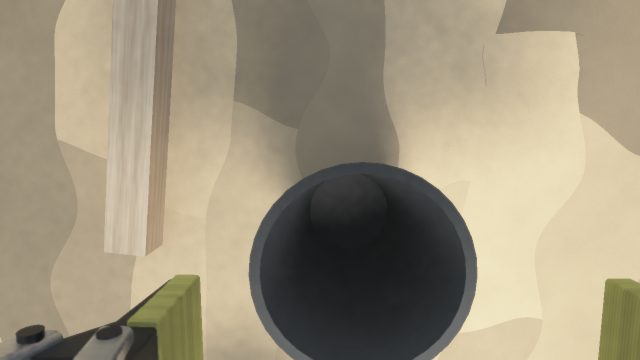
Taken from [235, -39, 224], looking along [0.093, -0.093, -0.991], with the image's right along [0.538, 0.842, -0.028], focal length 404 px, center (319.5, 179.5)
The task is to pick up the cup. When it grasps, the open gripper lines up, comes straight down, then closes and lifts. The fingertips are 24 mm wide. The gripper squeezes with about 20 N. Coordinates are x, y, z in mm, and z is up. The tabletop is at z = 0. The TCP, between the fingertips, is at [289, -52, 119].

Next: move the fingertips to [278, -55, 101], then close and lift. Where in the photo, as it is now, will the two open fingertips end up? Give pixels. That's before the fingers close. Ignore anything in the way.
[192, 270] and [534, 273]

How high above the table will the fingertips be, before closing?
101 mm

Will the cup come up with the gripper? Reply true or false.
true

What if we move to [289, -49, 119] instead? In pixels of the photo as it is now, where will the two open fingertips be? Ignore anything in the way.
[211, 314] and [610, 319]

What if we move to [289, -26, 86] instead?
[291, 239] and [603, 241]

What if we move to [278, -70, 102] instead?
[153, 296] and [494, 299]

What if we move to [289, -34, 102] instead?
[265, 265] and [614, 267]

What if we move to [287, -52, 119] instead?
[198, 314] and [596, 319]

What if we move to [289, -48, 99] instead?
[232, 284] and [570, 287]
